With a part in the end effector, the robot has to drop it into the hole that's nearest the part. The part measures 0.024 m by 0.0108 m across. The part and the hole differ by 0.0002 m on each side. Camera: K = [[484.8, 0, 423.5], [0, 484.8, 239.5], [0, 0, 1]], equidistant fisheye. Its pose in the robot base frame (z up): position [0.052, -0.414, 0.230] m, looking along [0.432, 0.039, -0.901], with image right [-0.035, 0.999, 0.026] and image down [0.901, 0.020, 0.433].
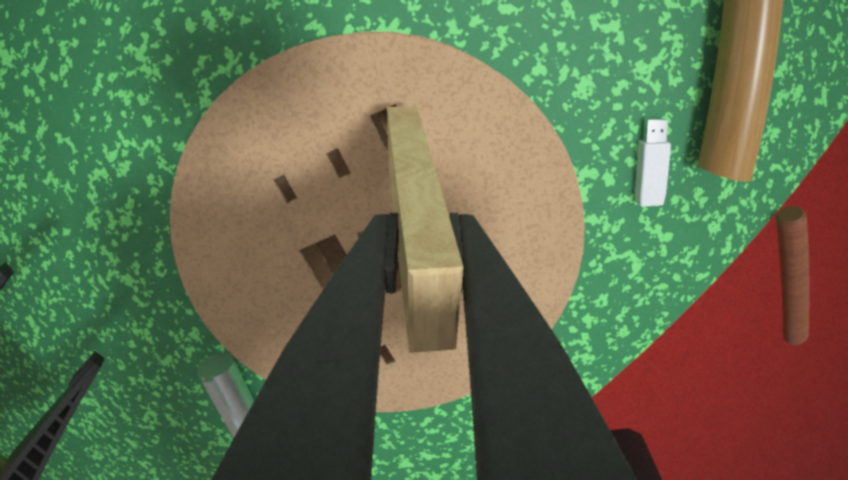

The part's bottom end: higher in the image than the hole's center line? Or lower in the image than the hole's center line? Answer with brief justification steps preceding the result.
Tip at [402, 135], hole at [395, 137]
Gap along the axis ≈ 12.8 mm
Pushed straight in, it lands at [402, 128]
Its miss has a component of 8.7 px up in the image
Scale that way ≈ 2.42 px/mm
Offset = 8.7 / 2.42 = 3.6 mm
Answer: Higher
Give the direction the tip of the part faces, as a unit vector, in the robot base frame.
[-0.16, -0.09, -0.98]
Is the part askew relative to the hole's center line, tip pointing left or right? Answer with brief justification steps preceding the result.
Tip at [402, 135]
50 mm back along its center line: [414, 204]
If it were straight, that would be at [399, 177]
The difference has a component of 14.8 px right
At about 3.58 px/mm, that's 14.8 / 3.58 = 4.1 mm
Its back end leans asin(4.1 / 50) = 5° that way, so its tip points left
Answer: Left
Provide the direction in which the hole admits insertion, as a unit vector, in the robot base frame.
[0.00, 0.00, -1.00]
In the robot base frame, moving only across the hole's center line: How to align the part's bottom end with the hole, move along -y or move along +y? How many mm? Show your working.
Move right ≈ -2.9 mm, along [-0.03, 1.00, 0.00]
Move down in the image ≈ 3.6 mm, along [1.00, 0.03, 0.00]
y: -2.9 × 1.0 + 3.6 × 0.03 = -2.8 mm
Answer: 2.8 mm -y
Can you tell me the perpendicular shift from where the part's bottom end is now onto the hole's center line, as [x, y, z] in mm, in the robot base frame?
[3.7, -2.8, 0.0]
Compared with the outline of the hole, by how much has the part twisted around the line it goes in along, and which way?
Clockwise, 24°.
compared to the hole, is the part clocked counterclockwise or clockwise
clockwise
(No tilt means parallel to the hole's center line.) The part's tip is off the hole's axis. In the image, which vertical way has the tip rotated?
Up
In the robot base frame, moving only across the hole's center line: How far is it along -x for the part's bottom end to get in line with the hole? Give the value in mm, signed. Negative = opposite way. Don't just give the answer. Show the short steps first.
Move right ≈ -2.9 mm, along [-0.03, 1.00, 0.00]
Move down in the image ≈ 3.6 mm, along [1.00, 0.03, 0.00]
x: -2.9 × -0.03 + 3.6 × 1.0 = 3.7 mm
Answer: -3.7
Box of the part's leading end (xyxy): [389, 107, 414, 163]
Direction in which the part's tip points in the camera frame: [-0.11, -0.57, 0.81]
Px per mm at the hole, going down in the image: 2.4
